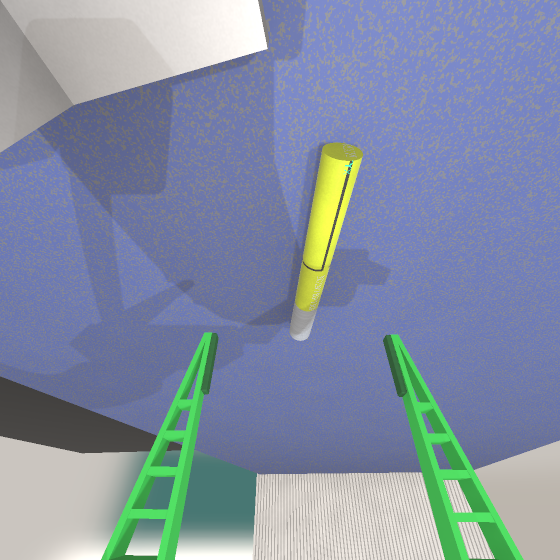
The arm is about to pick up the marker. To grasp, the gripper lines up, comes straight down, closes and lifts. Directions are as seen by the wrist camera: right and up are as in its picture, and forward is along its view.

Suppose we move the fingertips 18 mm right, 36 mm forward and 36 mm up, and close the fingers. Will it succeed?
Yes

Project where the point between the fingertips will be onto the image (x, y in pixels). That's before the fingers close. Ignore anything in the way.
(326, 261)

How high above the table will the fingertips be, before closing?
4 mm

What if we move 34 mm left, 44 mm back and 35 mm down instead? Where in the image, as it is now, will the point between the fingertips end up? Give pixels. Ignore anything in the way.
(194, 488)

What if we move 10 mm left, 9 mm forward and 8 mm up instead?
(279, 314)

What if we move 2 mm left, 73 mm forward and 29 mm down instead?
(289, 354)

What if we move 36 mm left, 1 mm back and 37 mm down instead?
(219, 418)
